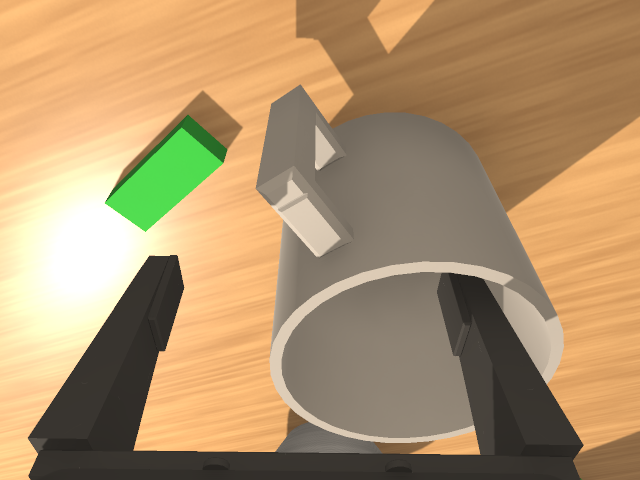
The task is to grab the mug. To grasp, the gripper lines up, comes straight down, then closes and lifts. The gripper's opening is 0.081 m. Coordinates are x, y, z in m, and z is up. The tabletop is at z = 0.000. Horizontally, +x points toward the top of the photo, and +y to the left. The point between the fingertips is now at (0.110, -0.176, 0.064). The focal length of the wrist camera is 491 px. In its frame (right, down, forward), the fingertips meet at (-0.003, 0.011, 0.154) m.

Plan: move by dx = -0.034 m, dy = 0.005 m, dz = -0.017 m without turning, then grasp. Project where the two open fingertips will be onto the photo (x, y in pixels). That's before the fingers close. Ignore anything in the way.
(193, 305) and (404, 309)

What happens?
It's held firmly, and lifts cleanly.
